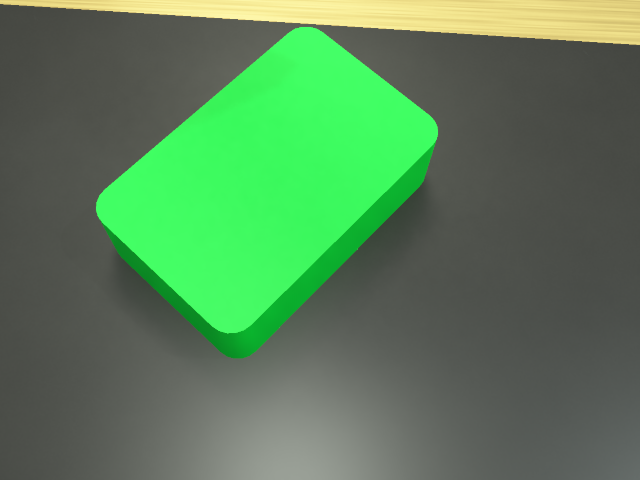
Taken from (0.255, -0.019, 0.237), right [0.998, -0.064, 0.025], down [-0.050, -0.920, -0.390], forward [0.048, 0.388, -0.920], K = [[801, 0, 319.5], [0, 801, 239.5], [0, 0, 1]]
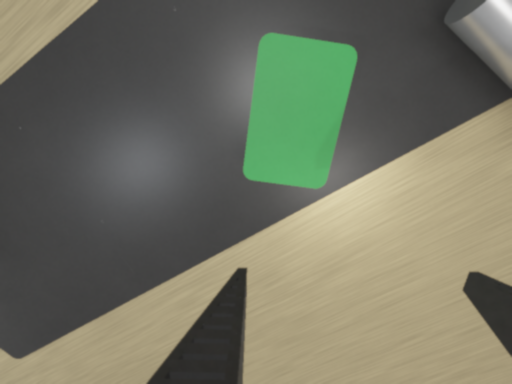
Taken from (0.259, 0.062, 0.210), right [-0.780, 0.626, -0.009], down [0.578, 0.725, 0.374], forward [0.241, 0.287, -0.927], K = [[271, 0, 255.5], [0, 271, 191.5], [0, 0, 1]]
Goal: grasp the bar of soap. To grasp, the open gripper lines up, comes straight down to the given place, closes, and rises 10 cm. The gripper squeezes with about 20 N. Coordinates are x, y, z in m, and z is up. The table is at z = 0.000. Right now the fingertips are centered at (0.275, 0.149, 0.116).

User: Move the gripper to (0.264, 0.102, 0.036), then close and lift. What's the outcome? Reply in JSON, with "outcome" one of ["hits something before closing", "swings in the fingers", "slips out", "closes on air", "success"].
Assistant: {"outcome": "closes on air"}

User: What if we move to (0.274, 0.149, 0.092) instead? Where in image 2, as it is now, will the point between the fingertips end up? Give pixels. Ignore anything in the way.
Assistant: (342, 246)

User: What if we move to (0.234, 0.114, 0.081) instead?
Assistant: (369, 138)

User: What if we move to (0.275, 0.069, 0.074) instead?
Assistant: (242, 117)

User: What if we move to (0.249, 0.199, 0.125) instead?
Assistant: (476, 336)
